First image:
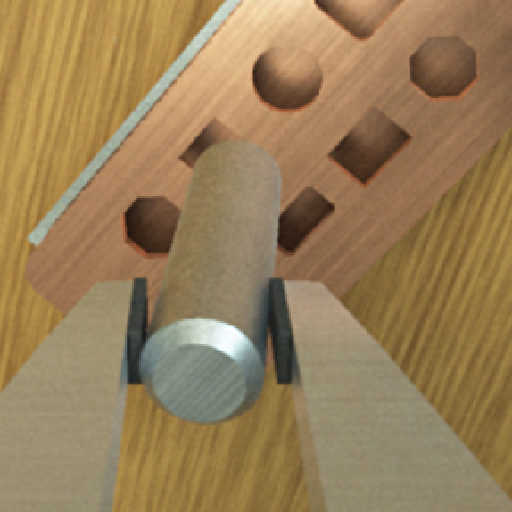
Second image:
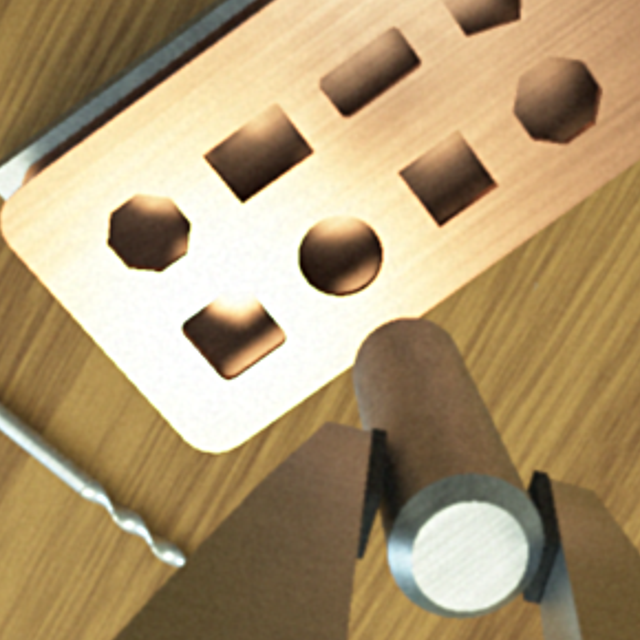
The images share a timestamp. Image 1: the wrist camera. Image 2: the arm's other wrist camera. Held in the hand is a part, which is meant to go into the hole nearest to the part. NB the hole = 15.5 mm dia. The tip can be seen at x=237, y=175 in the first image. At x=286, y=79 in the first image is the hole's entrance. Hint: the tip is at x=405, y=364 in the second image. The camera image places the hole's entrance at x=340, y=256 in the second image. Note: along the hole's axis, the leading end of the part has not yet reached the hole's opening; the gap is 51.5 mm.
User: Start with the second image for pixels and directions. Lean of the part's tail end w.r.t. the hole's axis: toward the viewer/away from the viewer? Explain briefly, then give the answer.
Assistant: If it were straight, the part would be seen about 25° from end-on
It's seen about 20° from end-on
Its tail end leans 25 - 20 = 5° toward the viewer, so its tip points away from the viewer
Answer: toward

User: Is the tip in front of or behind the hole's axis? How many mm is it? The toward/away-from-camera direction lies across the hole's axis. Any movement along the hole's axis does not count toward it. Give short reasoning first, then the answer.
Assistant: The second image: tip at x=405, y=364, hole at x=340, y=256
The first image: tip at x=237, y=175, hole at x=286, y=79
Let g be the gap along the axis, d the offset away from the second image's camera, and s the offset to the right in the second image
s ≈ 6.0 mm
In the second image it looks 16.3 mm out along the axis: 0.34 g + 0.94 d - 0.04 s = 16.3
In the first image it looks 17.8 mm out along the axis: 0.26 g - 0.74 d + 0.62 s = 17.8
Solving: g = 51.4 mm, d = -1.0 mm
Answer: in front, 1.0 mm
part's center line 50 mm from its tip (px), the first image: x=205, y=352
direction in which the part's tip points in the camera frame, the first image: [0.11, -0.36, 0.93]
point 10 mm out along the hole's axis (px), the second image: x=344, y=276
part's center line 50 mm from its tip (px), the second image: x=460, y=527
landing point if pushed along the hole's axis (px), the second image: x=372, y=244
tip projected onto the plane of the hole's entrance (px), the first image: x=263, y=93
